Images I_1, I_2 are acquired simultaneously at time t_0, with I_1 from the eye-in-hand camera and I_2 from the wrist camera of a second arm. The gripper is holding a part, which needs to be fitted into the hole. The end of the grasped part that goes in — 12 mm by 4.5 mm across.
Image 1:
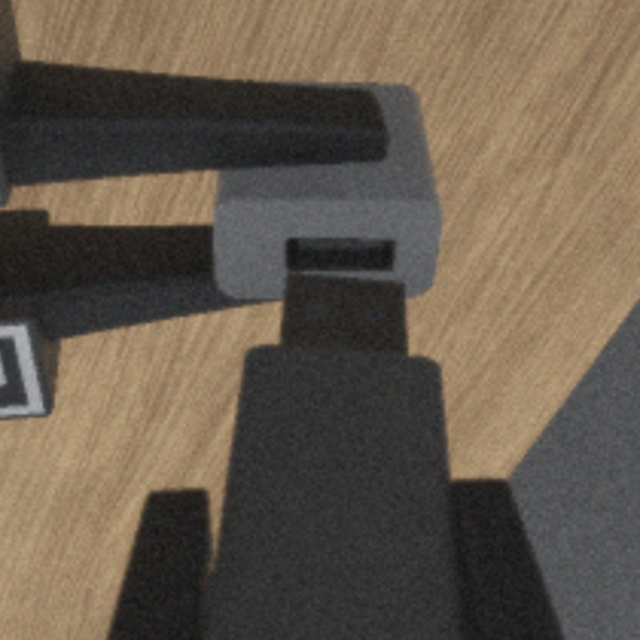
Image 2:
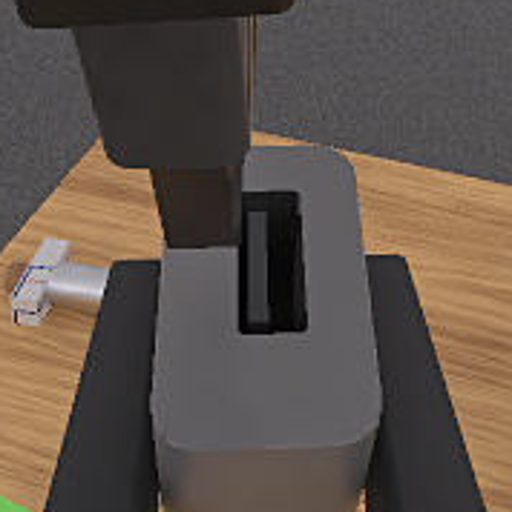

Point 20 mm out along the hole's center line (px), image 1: (350,392)
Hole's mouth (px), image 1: (341,254)

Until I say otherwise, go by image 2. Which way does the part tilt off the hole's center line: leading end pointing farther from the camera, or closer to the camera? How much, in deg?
Farther, 4 deg
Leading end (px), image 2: (209,169)

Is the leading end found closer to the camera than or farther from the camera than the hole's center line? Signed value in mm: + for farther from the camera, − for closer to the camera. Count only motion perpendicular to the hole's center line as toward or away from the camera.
-0.5
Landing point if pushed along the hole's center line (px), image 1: (339,225)
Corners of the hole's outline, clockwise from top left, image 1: (285,238), (397,238), (394,271), (285,270)

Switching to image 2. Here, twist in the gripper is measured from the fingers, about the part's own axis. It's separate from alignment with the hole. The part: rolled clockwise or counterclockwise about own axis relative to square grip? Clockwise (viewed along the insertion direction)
Clockwise
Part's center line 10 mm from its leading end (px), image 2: (194,68)
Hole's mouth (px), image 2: (270,257)

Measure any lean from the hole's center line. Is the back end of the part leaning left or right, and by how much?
Left, 4°
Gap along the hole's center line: 10.6 mm
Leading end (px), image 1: (344,292)

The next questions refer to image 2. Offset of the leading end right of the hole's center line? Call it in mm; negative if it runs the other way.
-4.3

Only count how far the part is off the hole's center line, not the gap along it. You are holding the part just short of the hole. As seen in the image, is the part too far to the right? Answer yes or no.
No

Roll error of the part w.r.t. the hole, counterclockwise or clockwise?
Clockwise

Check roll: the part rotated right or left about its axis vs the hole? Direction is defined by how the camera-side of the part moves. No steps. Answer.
Left
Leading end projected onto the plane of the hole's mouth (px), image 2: (210,263)
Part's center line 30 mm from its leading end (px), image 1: (336,543)
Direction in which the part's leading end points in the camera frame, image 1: [-0.02, -0.58, 0.82]
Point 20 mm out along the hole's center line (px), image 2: (281,62)
